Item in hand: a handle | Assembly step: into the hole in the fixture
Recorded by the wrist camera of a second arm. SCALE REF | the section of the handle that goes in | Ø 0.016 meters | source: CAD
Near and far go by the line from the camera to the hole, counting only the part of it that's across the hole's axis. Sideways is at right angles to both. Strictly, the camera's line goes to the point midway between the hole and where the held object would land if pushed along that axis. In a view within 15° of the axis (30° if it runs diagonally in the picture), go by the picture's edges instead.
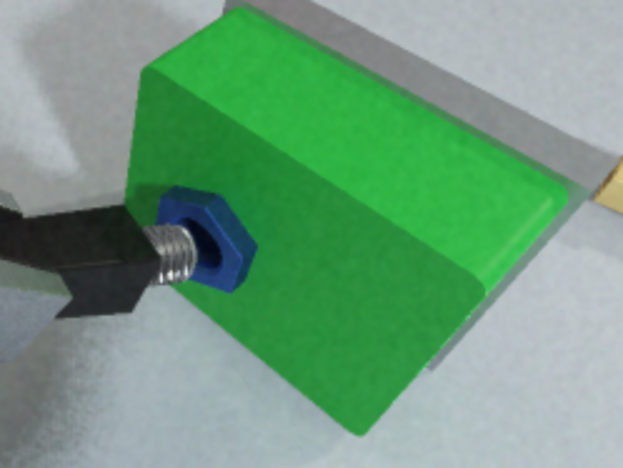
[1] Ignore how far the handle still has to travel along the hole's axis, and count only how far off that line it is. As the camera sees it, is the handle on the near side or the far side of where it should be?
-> the near side
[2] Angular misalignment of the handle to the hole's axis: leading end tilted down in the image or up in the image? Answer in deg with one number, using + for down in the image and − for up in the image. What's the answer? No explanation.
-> 25
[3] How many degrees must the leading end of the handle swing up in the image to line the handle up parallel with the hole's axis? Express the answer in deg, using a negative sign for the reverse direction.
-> 25
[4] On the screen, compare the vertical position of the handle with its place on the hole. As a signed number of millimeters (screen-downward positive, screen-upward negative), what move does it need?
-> +1 mm
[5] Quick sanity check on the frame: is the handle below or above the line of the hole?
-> Above
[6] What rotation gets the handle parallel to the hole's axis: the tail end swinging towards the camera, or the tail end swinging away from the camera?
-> away
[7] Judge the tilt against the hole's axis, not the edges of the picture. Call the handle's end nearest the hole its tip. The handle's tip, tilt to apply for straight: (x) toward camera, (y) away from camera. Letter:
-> x
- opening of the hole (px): (194, 245)
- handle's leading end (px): (177, 253)
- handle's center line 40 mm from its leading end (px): (47, 267)
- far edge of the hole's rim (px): (182, 255)
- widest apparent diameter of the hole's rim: 62 px
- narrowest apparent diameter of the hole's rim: 33 px
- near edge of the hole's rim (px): (208, 234)
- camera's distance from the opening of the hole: 20.7 cm
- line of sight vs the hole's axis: 57 degrees
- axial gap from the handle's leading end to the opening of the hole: 8 mm
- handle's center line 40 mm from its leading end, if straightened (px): (67, 343)
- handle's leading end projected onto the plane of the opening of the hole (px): (196, 237)
